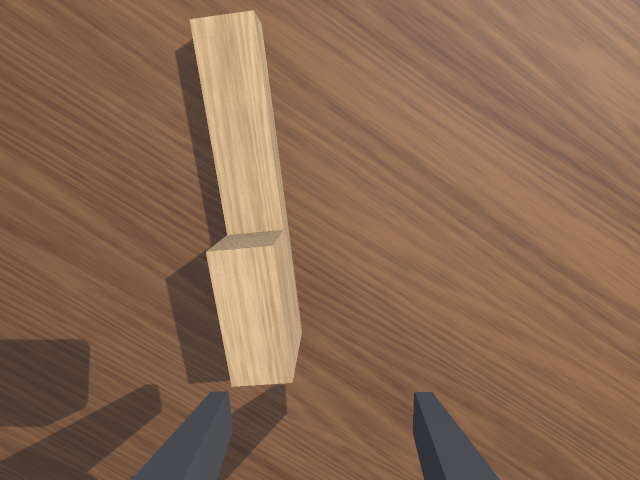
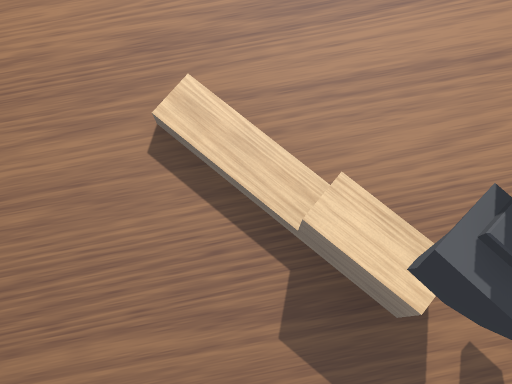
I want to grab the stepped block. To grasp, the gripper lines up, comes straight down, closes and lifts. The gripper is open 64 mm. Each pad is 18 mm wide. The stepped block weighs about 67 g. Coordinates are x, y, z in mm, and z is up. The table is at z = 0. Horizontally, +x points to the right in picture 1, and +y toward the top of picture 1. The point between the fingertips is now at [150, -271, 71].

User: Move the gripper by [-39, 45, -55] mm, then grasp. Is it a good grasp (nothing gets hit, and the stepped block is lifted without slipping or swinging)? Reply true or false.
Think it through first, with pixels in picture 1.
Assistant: Open fingertips: [177, 244] and [311, 242]
Their height above the table: 16 mm
Way in: clear.
The fingers overlap it by 28 mm from their tips.
Width at the pads: 26 mm
Once gripped, the pads press on it head-on.
Weight: about 67 g
Center of mass: [255, 242], 0 mm horizontally from the middle of where it's gripped
The pads can hold that.
Answer: true

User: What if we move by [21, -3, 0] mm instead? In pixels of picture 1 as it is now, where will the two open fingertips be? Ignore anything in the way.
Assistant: [289, 420] and [473, 421]

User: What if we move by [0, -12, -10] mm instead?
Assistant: [240, 417] and [405, 418]

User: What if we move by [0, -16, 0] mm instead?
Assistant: [233, 448] and [410, 450]

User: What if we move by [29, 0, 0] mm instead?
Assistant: [311, 413] and [497, 414]

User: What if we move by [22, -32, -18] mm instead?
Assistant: [298, 444] and [451, 446]
